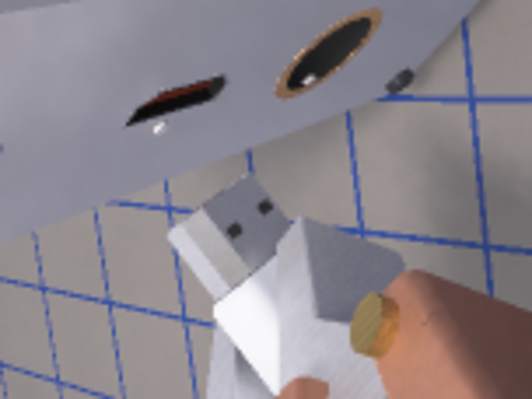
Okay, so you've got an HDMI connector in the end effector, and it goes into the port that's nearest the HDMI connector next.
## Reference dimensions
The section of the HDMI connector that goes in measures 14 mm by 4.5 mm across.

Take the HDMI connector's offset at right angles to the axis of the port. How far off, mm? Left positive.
3.7 mm

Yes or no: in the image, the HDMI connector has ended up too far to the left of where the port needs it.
Yes

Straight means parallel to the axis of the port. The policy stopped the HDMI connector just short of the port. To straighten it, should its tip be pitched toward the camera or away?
Its tip should be pitched away from the camera.
